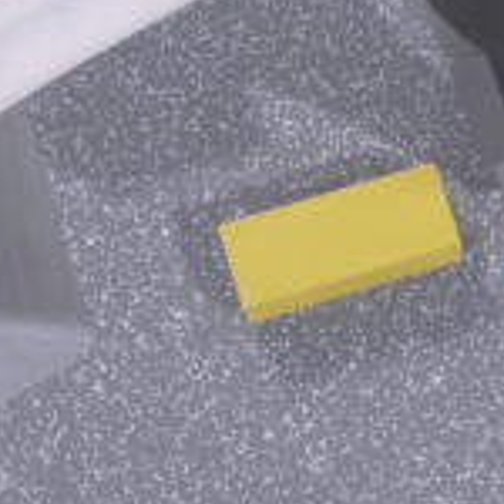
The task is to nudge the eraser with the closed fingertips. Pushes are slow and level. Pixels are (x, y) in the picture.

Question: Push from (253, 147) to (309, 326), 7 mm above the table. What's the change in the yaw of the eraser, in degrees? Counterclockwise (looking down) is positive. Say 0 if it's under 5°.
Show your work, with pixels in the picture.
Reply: In the picture, it goes mostly down.
The center of mass is at (340, 243).
The push's line passes left of the center of mass.
Pushing down, left of the center of mass, turns it counterclockwise.
Answer: 54
